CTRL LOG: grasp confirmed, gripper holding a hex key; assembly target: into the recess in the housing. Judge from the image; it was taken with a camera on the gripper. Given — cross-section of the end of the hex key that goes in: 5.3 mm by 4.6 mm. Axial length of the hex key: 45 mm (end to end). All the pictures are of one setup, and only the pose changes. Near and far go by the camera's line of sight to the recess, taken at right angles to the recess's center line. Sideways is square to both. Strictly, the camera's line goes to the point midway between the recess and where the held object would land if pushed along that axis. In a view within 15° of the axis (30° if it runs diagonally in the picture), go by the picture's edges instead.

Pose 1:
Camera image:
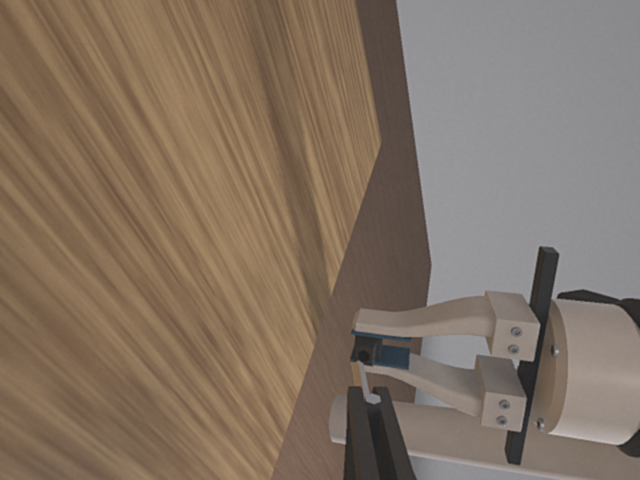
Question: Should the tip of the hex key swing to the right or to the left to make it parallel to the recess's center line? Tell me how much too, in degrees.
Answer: 16 degrees right
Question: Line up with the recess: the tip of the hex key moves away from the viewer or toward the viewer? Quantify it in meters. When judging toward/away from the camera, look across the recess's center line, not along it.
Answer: 0.0032 m away
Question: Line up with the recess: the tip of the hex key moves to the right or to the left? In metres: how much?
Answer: 0.0010 m right

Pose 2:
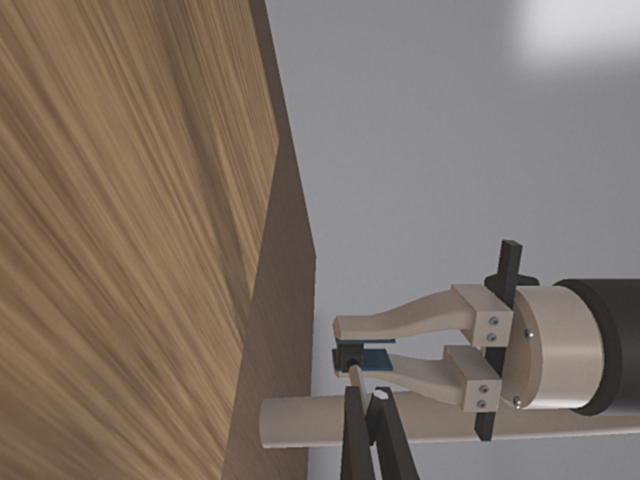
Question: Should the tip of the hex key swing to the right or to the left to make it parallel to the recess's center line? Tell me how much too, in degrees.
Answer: 1 degree right
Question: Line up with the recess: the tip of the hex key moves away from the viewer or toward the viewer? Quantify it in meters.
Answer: 0.0036 m away

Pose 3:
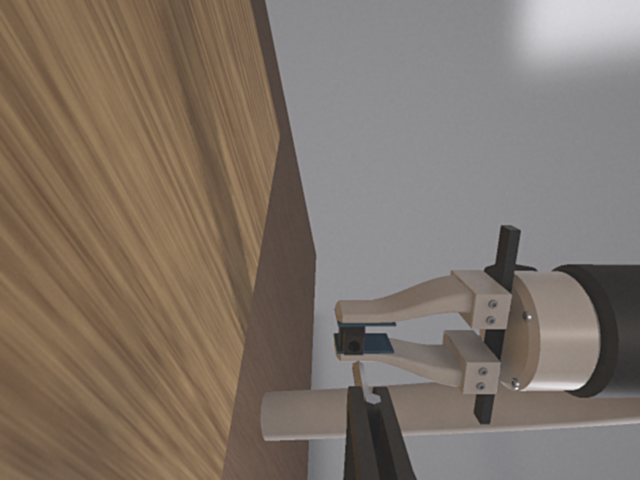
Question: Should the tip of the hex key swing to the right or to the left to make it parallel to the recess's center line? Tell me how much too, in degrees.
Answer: 0 degrees
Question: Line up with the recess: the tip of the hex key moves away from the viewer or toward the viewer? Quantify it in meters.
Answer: 0.0000 m
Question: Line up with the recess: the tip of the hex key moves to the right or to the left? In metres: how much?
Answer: 0.0000 m

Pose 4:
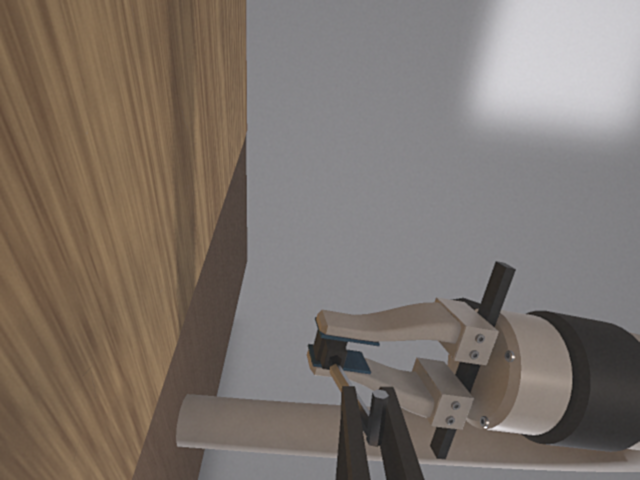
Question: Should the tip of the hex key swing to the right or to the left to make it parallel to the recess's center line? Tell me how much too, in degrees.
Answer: 10 degrees right
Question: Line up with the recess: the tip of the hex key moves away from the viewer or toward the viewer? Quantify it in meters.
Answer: 0.0015 m toward
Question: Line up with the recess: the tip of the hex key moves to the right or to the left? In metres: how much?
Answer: 0.0010 m right

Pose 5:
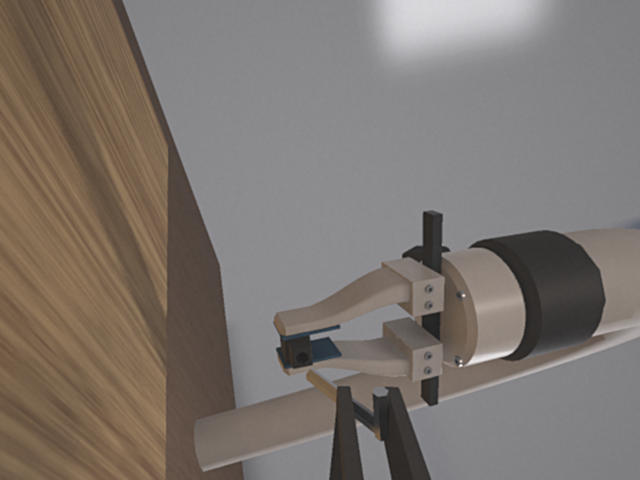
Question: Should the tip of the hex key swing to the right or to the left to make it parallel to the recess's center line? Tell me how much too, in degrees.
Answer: 19 degrees right
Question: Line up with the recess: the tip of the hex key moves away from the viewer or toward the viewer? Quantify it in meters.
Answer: 0.0012 m toward
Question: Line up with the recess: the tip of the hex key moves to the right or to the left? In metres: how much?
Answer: 0.0001 m left

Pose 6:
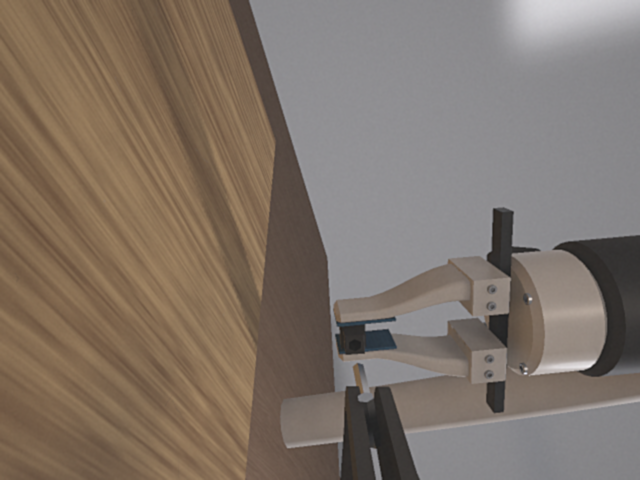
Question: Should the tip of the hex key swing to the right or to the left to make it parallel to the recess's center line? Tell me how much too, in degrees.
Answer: 1 degree right
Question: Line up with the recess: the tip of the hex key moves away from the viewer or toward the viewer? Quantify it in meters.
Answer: 0.0031 m toward

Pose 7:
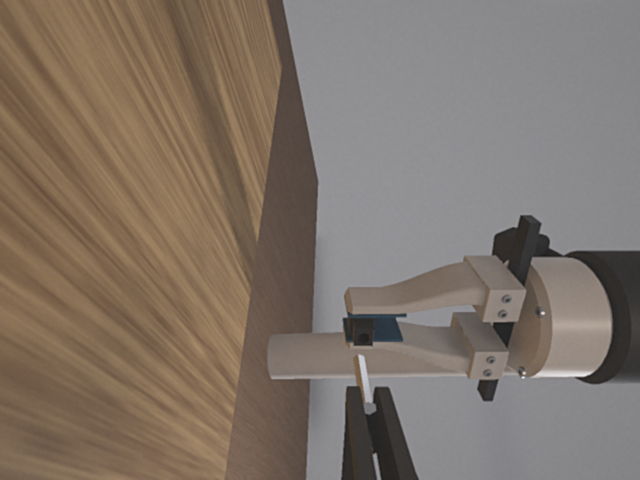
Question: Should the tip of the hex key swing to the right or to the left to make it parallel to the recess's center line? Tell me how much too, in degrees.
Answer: 1 degree right
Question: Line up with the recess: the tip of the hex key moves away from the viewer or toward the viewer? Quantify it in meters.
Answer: 0.0031 m away
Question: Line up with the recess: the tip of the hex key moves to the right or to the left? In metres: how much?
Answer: 0.0036 m right

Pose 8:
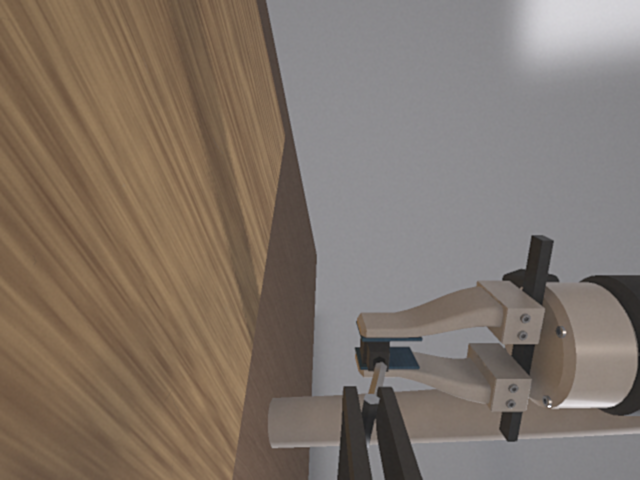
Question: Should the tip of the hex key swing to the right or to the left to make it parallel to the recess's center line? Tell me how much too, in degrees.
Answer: 15 degrees left
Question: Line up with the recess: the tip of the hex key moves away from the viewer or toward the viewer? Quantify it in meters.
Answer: 0.0018 m away
